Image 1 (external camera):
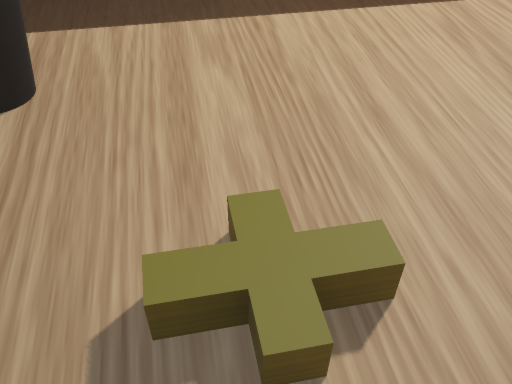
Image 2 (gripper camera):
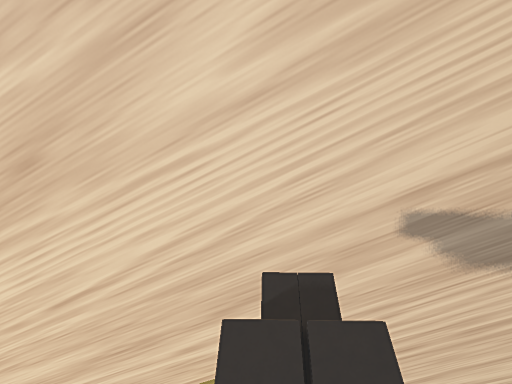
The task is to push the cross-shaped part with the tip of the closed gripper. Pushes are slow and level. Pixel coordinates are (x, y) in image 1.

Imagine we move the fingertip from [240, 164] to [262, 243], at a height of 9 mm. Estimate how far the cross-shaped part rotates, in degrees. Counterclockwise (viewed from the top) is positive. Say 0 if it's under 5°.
0
